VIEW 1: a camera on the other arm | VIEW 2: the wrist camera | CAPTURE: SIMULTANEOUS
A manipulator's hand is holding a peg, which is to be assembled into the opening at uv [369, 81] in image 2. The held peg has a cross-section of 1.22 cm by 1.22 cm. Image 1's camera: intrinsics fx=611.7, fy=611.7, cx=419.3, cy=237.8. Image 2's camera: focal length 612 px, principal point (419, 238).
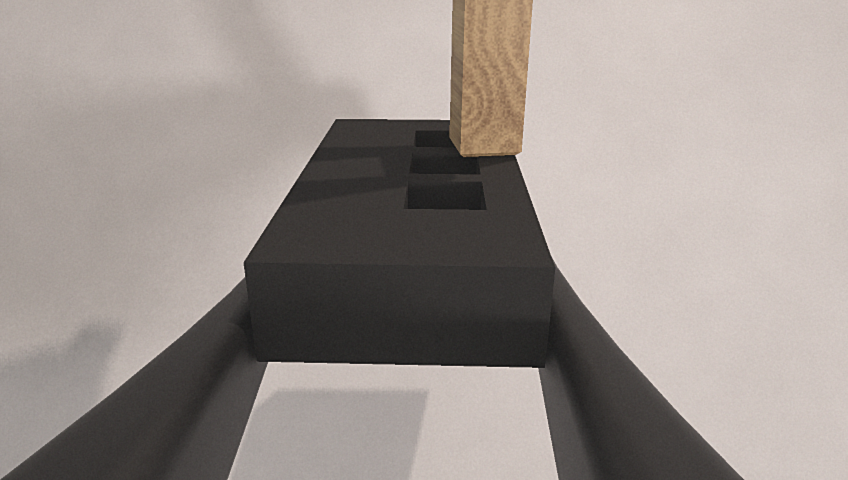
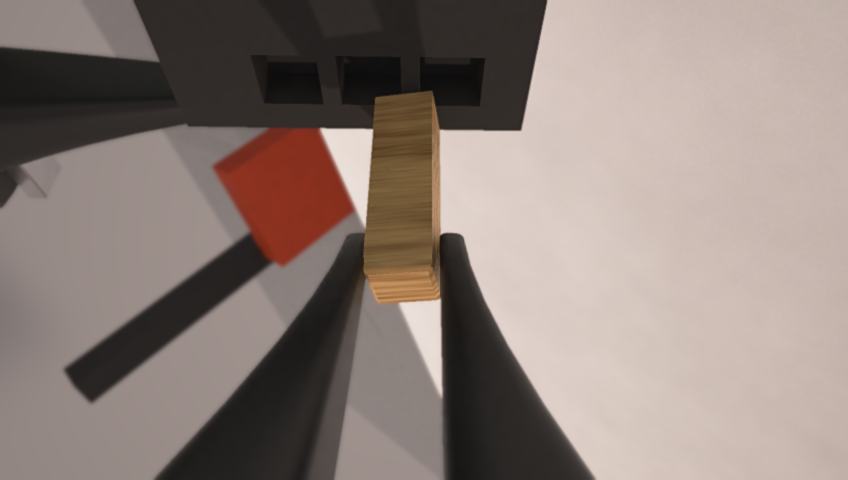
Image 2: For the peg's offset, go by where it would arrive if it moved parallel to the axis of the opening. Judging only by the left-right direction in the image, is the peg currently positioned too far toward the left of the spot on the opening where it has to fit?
No
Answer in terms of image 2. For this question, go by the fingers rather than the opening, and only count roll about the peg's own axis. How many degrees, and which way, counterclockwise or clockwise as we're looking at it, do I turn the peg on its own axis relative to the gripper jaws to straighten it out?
8 degrees clockwise
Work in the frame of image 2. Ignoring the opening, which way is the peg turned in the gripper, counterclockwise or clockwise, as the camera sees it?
It's turned counterclockwise in the gripper.
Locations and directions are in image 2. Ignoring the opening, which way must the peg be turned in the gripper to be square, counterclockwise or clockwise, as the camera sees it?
It must be turned clockwise in the gripper.
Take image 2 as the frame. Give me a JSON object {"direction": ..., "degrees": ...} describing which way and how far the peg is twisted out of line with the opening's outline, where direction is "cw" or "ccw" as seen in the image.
{"direction": "ccw", "degrees": 9}
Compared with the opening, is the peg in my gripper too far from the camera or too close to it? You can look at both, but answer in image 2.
It's too far from the camera.
